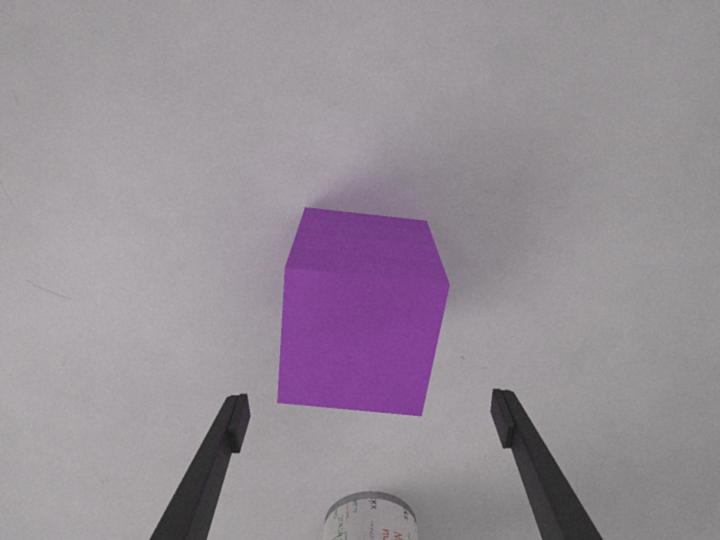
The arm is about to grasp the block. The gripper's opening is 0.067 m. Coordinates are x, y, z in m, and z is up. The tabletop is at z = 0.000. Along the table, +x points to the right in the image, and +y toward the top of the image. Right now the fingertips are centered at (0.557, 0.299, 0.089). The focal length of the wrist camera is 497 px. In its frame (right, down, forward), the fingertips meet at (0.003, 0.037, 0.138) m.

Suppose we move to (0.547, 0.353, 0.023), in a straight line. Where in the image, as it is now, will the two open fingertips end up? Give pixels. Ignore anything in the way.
(245, 159) and (435, 154)

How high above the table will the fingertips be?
0.023 m

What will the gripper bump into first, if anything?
Nothing
